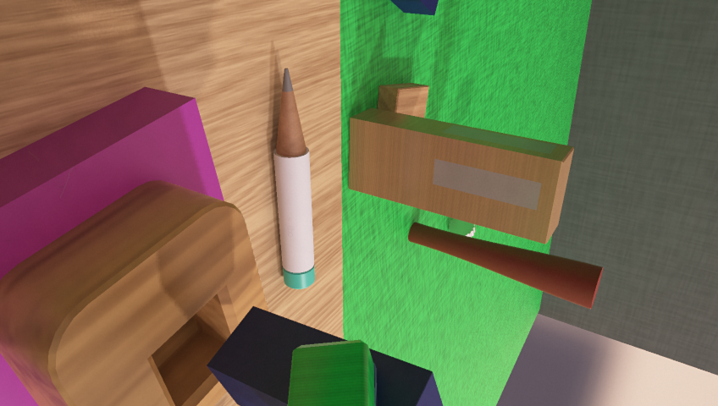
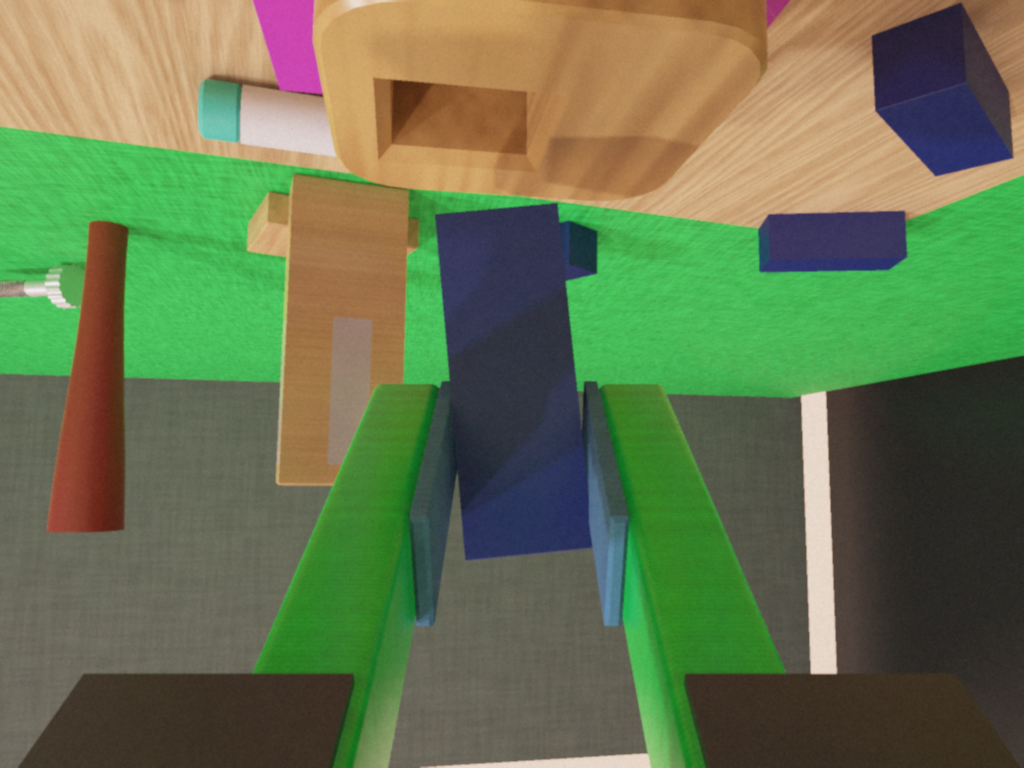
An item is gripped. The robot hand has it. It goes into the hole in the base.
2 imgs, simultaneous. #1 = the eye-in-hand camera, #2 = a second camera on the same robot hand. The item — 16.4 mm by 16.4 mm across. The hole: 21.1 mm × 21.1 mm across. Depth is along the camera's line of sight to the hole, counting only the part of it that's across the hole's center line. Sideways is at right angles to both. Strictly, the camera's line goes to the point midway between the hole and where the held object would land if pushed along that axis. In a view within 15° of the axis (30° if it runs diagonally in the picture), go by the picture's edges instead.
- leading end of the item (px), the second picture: [497, 227]
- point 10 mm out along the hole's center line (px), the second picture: [464, 199]
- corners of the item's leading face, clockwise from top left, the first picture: [252, 305], [277, 346], [236, 404], [206, 365]
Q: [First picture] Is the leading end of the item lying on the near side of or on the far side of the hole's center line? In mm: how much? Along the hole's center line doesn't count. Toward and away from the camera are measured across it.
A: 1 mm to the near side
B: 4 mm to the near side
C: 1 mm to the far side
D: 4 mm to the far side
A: B
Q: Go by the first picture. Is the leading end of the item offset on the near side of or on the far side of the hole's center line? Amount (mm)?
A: 4 mm to the near side
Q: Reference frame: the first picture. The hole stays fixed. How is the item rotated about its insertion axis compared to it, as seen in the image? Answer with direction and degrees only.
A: counterclockwise 9 degrees
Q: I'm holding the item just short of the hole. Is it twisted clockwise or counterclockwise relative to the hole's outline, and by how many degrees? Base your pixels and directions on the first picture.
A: Counterclockwise, 9 degrees.
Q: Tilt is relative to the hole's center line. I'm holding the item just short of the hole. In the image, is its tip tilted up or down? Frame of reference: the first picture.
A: Down
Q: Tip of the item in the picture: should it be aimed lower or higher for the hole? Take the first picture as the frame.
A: higher
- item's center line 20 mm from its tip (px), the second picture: [511, 365]
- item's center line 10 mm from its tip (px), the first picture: [277, 369]
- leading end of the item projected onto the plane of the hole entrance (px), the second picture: [499, 140]
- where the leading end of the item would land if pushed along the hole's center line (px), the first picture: [204, 334]
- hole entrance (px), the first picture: [203, 354]
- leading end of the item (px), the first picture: [244, 355]
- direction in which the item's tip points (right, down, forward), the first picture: [-0.83, -0.16, 0.54]
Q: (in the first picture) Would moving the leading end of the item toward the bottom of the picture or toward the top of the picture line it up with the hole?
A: down
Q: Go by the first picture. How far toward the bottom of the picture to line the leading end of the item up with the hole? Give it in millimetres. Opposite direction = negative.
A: +4
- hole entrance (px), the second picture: [465, 131]
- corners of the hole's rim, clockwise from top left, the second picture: [389, 87], [553, 101], [526, 166], [390, 156]
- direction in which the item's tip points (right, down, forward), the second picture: [-0.10, -0.99, 0.10]
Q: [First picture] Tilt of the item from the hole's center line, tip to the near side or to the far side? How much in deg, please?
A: 6° to the far side
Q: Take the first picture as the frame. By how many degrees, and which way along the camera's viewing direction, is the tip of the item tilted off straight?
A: 6° away from the camera
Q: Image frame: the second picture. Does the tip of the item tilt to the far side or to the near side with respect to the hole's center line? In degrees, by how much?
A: 0°
